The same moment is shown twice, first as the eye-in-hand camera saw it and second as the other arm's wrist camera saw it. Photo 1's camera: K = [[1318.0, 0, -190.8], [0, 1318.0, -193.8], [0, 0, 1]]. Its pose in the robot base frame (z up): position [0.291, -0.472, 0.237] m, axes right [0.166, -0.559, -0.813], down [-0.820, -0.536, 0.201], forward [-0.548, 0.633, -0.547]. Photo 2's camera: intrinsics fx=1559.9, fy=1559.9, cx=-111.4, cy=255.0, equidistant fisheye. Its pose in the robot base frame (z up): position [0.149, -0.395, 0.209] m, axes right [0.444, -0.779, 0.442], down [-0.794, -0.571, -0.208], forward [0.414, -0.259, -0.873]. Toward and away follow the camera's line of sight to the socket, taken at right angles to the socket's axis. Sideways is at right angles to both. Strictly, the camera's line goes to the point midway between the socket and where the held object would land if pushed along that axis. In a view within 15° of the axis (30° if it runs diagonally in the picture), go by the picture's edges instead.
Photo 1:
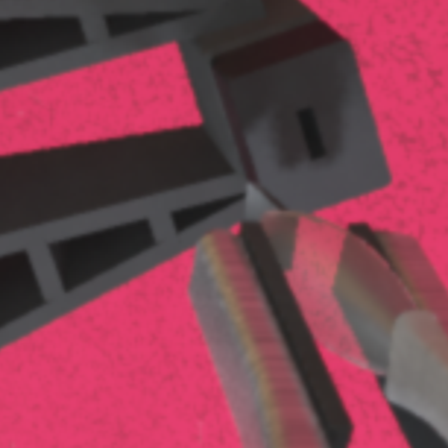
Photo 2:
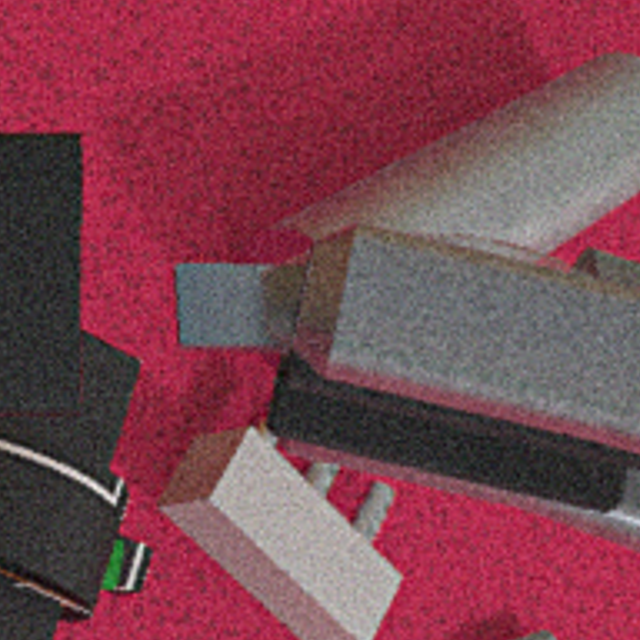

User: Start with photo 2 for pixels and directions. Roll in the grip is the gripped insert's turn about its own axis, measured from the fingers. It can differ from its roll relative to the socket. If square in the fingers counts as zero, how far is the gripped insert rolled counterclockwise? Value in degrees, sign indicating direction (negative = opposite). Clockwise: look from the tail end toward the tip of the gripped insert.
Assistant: -3
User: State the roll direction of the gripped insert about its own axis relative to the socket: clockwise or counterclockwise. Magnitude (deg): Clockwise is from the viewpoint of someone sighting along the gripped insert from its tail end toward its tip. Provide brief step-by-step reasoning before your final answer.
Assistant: Across its tip, its midline runs from [174, 266] to [179, 347]
Matched to the socket, that would run from [177, 262] to [175, 350]
So it's rolled about 24° clockwise
Answer: Clockwise, 24°
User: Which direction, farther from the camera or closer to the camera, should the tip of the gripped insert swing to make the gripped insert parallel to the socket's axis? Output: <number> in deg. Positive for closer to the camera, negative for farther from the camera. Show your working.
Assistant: If it were straight, the gripped insert would be seen about 93° from end-on
It's seen about 101° from end-on
Its tail end leans 101 - 93 = 8° farther from the camera, so its tip points closer to the camera
Answer: -8
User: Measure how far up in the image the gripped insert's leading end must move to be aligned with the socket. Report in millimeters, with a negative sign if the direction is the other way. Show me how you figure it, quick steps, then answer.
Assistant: Tip at [176, 306], socket at [81, 274]
Gap along the axis ≈ 5.7 mm
Pushed straight in, it lands at [80, 306]
Its miss has a component of 31.6 px down in the image
Scale that way ≈ 16.01 px/mm
Offset = 31.6 / 16.01 = 2.0 mm
Answer: 2.0
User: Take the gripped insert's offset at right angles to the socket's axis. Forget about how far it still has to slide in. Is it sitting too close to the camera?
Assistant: Yes
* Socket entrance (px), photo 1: [311, 133]
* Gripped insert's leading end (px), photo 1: [249, 206]
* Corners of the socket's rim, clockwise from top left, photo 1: [296, 111], [311, 105], [327, 155], [311, 160]
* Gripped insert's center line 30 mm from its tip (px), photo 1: [432, 377]
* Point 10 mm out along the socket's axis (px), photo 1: [353, 178]
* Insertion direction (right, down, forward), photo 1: [-0.03, -0.19, 0.98]
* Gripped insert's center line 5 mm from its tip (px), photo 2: [258, 307]
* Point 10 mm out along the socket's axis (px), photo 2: [233, 275]
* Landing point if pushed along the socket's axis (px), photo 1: [230, 179]
